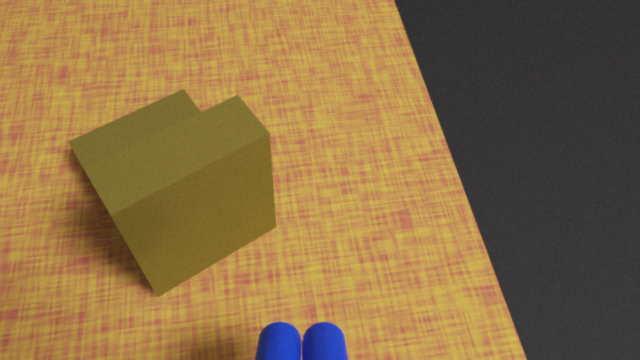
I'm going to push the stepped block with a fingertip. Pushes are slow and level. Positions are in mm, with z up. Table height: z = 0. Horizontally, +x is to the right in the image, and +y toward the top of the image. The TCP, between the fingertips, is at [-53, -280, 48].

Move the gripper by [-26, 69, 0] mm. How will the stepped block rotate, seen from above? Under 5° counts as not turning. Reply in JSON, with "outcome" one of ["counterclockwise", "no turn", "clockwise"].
{"outcome": "counterclockwise"}

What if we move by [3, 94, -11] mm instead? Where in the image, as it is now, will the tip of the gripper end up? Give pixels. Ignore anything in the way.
[313, 112]
